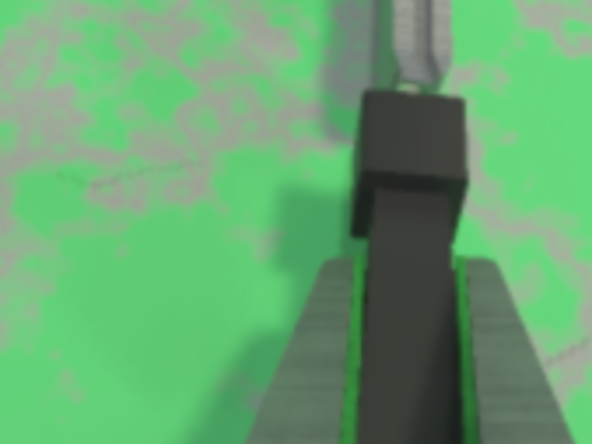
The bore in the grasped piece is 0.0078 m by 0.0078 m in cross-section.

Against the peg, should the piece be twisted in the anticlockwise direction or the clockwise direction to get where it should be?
clockwise
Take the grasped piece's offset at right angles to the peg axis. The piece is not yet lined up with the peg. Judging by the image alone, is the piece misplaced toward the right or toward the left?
Toward the left
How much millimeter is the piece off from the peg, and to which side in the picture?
0.9 mm to the left
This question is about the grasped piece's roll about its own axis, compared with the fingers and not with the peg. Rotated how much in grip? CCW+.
-8°
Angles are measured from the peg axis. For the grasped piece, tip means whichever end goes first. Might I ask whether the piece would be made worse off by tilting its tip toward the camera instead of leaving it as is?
No
